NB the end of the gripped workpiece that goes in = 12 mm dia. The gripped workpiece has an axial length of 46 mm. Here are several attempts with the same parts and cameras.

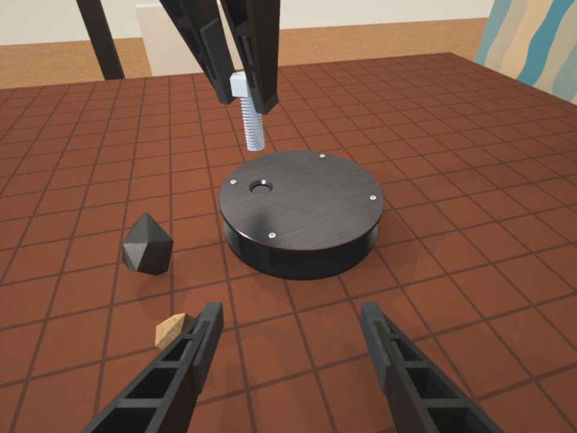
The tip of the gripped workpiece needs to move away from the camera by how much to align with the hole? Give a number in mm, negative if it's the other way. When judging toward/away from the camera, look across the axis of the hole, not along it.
-1.3
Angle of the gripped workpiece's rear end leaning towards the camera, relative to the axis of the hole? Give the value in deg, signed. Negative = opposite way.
-8
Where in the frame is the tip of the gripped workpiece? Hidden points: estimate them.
(256, 148)
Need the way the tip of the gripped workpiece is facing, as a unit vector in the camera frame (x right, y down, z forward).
[0.06, 0.83, 0.56]
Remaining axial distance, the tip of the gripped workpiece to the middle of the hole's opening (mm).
30.6 mm

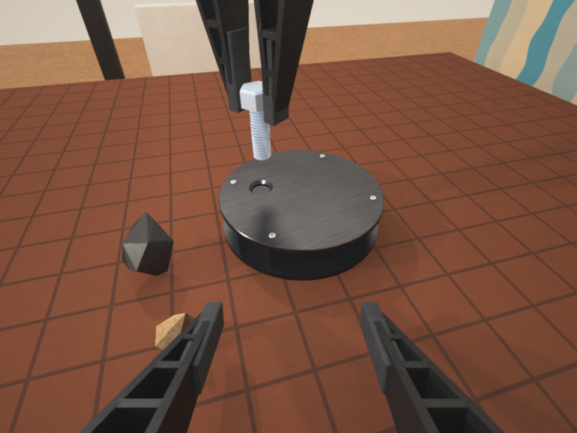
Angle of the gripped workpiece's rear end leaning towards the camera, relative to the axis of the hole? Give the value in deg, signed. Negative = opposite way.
0
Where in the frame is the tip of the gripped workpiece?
(262, 156)
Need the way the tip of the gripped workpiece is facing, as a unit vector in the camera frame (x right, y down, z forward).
[0.01, 0.76, 0.65]
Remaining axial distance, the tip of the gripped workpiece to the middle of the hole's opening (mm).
25.1 mm

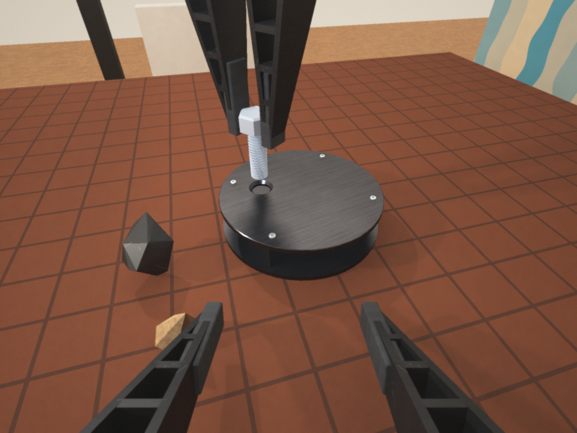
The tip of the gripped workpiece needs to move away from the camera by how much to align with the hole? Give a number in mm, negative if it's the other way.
-0.2
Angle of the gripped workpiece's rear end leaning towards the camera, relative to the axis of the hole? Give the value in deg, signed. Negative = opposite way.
0
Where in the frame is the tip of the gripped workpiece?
(259, 175)
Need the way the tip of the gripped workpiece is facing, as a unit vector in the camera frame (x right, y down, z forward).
[0.00, 0.76, 0.66]
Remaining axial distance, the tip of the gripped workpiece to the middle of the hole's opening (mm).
9.9 mm

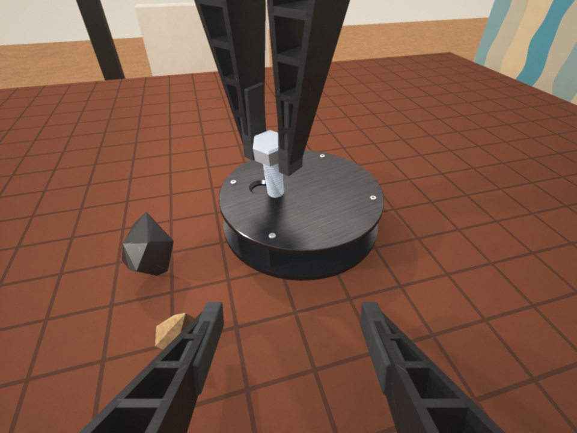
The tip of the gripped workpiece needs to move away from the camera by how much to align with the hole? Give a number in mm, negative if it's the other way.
8.2
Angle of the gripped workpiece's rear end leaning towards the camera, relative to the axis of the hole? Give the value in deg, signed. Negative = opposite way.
12
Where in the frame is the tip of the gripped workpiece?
(275, 191)
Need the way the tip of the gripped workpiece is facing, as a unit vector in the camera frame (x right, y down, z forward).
[0.05, 0.59, 0.80]
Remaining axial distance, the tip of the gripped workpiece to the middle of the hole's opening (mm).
1.4 mm

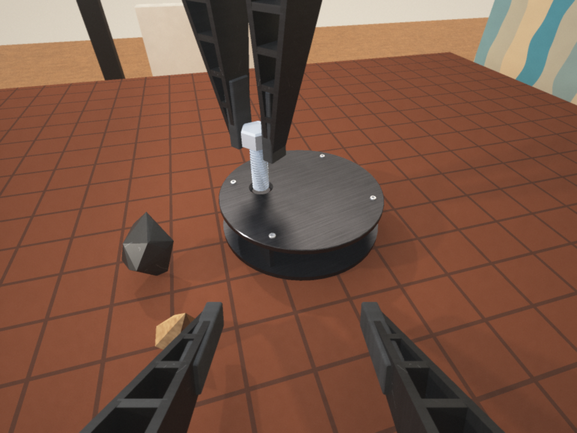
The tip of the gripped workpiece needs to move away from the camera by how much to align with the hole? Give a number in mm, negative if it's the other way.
0.0
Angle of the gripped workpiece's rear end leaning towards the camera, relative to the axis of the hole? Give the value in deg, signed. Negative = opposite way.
0
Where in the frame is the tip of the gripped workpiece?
(261, 186)
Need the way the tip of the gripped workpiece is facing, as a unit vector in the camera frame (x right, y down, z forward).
[0.00, 0.75, 0.66]
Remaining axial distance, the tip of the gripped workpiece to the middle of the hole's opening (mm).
0.1 mm

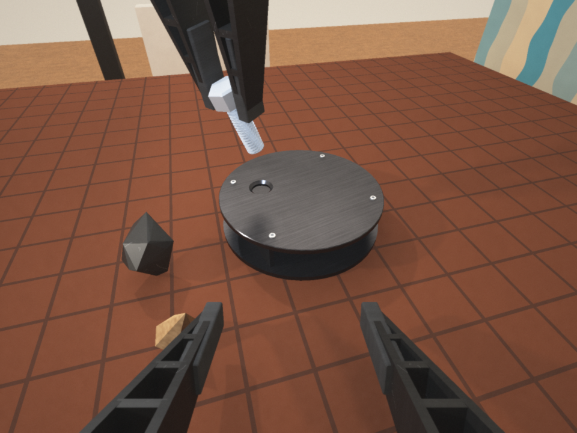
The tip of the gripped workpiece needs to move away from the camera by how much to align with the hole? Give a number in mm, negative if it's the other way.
1.4
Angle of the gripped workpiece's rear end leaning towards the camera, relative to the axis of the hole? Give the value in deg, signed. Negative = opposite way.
7
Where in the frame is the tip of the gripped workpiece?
(255, 148)
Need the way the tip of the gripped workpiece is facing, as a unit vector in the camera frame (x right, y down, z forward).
[0.30, 0.61, 0.73]
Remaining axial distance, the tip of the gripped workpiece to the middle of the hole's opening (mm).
31.8 mm

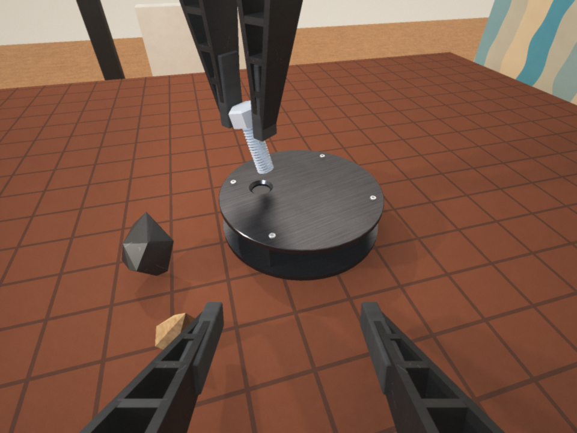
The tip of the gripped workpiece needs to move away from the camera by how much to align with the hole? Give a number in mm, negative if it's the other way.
-2.0
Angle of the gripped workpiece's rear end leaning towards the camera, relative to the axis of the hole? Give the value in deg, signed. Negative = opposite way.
-7
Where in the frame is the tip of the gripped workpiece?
(265, 169)
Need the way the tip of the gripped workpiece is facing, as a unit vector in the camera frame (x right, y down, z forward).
[0.26, 0.78, 0.57]
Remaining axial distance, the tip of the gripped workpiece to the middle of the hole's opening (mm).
13.0 mm

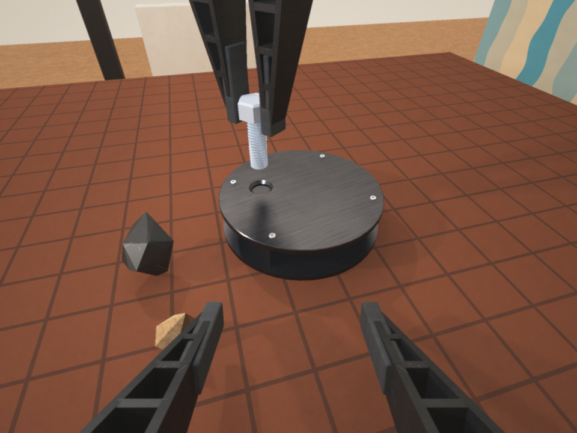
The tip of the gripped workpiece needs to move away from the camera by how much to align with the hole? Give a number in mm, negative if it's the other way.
-0.1
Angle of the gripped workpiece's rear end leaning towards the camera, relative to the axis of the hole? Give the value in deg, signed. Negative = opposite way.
0
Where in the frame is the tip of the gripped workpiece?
(259, 165)
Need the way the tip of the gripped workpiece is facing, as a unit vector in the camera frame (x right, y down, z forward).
[-0.01, 0.75, 0.66]
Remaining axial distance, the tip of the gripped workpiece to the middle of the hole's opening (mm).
18.1 mm
